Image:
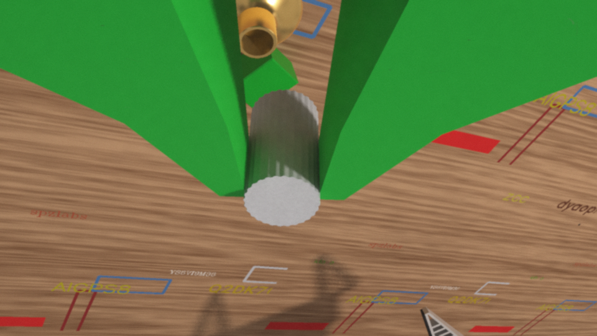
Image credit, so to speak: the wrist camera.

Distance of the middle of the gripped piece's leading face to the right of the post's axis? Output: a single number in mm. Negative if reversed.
6

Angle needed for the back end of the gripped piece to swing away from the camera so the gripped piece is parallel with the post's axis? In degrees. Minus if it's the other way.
3.1

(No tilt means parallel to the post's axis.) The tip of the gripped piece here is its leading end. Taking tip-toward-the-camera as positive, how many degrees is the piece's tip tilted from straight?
-3.1 degrees

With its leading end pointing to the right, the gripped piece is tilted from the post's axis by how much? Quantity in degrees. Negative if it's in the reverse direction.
4.9

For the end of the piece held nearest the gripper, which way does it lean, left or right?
left

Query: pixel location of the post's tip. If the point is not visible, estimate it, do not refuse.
(257,42)

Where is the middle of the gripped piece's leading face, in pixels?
(284,115)

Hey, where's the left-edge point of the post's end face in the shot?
(237,44)

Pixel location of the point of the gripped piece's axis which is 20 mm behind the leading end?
(282,170)

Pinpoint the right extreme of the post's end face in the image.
(277,41)

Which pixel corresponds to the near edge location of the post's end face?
(255,26)

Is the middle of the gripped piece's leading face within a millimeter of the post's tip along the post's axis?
no

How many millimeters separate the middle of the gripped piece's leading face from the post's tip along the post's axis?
32 mm

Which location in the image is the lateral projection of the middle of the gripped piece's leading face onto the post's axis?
(262,117)

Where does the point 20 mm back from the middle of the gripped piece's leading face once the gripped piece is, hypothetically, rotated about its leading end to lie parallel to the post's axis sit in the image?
(290,173)

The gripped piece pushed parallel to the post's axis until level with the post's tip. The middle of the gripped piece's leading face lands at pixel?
(277,41)
